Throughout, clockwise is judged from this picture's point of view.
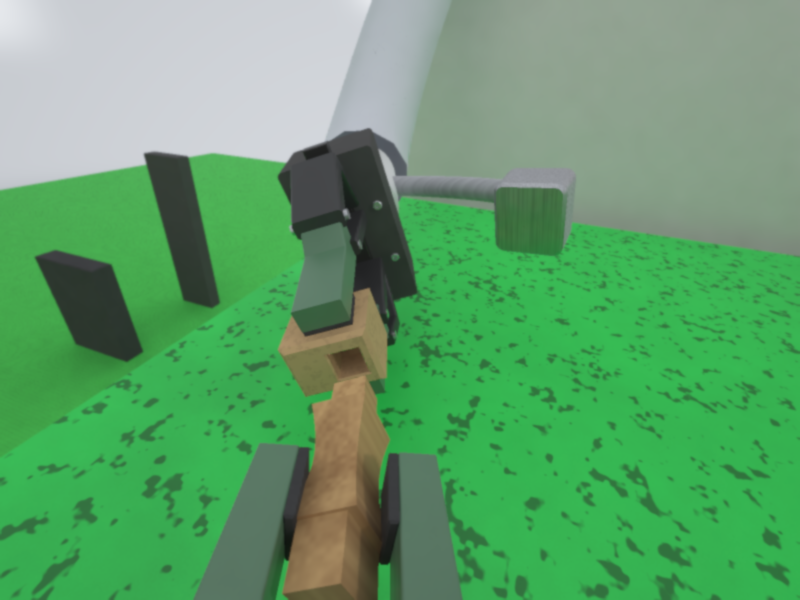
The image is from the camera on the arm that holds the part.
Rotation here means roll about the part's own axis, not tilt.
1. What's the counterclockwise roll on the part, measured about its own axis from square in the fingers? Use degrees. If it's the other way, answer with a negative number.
25
